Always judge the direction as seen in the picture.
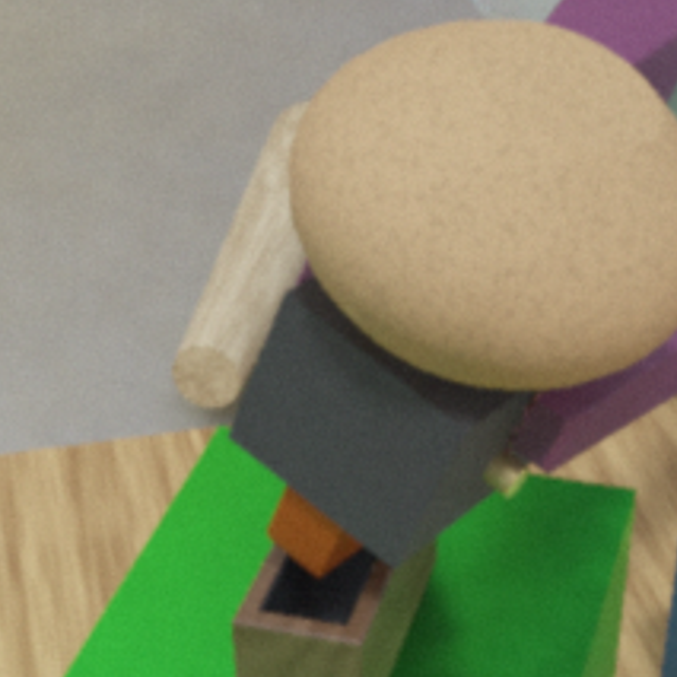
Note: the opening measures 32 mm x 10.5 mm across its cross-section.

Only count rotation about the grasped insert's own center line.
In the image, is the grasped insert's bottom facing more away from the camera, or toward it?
away
